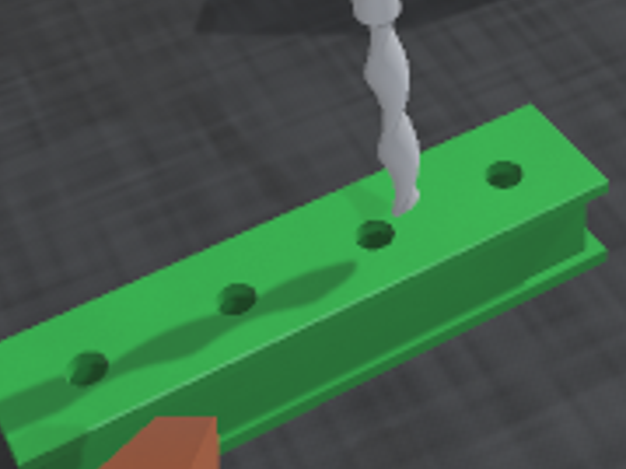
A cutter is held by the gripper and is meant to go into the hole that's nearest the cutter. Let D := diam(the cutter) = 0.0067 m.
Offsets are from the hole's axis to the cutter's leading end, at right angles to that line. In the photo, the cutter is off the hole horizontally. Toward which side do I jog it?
The left side
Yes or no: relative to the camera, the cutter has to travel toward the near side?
No
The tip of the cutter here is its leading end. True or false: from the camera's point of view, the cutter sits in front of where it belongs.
True
